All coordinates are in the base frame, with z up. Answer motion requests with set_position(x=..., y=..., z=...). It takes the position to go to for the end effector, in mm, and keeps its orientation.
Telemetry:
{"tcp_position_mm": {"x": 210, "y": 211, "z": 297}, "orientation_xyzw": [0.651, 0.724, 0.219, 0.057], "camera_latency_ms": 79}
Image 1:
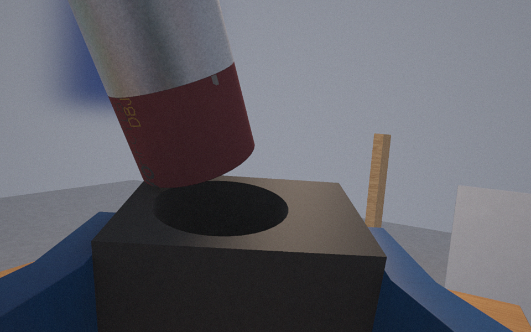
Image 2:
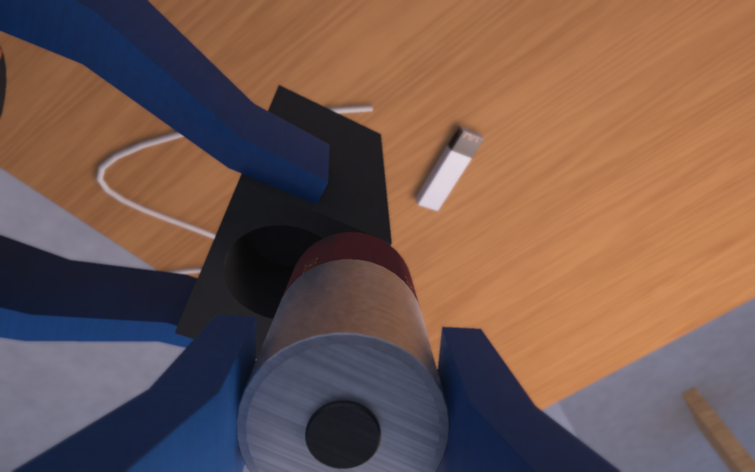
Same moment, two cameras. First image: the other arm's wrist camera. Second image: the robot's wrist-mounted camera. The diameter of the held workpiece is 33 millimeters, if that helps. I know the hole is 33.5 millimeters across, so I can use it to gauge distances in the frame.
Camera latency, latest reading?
79 ms
